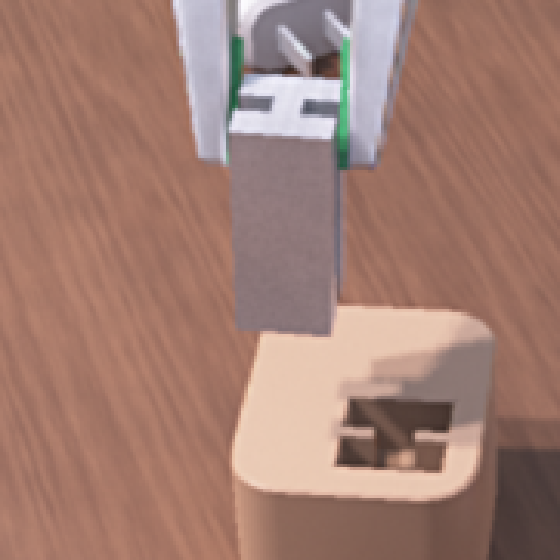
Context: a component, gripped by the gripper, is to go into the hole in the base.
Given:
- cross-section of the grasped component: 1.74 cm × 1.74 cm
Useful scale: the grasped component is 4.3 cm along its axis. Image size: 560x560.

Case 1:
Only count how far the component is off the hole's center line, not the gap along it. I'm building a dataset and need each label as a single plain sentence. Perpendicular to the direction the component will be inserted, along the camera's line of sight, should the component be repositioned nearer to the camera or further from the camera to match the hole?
It should be repositioned nearer to the camera.

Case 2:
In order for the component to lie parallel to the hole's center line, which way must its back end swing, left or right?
Left

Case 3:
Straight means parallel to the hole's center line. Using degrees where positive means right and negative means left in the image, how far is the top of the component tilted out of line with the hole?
3°

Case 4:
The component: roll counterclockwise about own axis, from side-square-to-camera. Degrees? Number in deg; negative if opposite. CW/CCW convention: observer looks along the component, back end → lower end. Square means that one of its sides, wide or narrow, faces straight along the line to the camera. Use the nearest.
-9

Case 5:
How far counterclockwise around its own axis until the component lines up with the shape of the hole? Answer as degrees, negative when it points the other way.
0

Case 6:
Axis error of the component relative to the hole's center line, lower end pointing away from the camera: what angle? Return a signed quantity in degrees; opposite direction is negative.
0

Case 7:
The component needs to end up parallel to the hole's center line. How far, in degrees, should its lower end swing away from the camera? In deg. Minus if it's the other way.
0
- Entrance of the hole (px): (395, 433)
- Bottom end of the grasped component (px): (291, 303)
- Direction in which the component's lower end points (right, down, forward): [0.01, 0.72, 0.69]
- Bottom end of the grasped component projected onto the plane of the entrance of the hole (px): (299, 412)
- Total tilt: 3°
